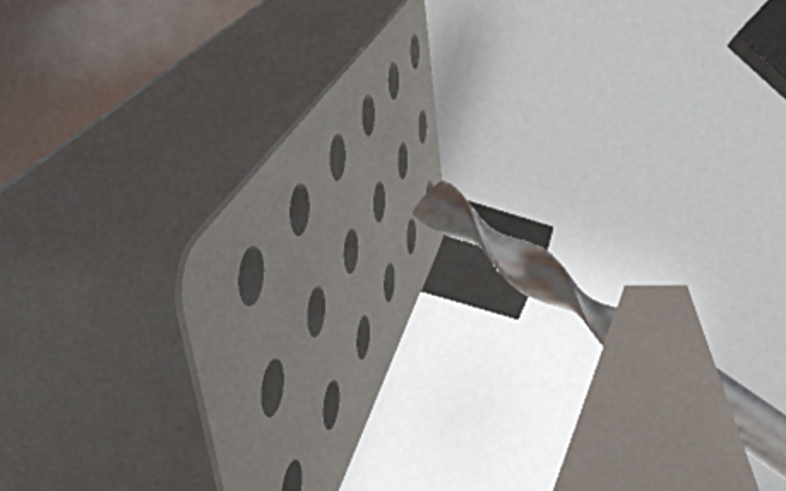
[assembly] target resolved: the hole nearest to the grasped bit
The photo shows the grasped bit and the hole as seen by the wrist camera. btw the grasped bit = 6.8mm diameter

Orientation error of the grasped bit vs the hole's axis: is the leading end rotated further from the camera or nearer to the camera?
Further
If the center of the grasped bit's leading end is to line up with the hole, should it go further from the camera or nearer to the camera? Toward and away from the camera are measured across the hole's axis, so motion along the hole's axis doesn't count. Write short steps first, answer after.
Leading end at [428, 197], hole at [299, 209]
Gap along the axis ≈ 17.7 mm
Pushed straight in, it lands at [305, 197]
Its miss has a component of 5.5 px further from the camera
Scale that way ≈ 2.6 px/mm
Offset = 5.5 / 2.6 = 2.1 mm
Final answer: Nearer
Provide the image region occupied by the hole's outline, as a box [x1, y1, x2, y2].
[289, 182, 309, 235]
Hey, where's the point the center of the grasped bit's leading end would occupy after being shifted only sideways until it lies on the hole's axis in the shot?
[424, 209]
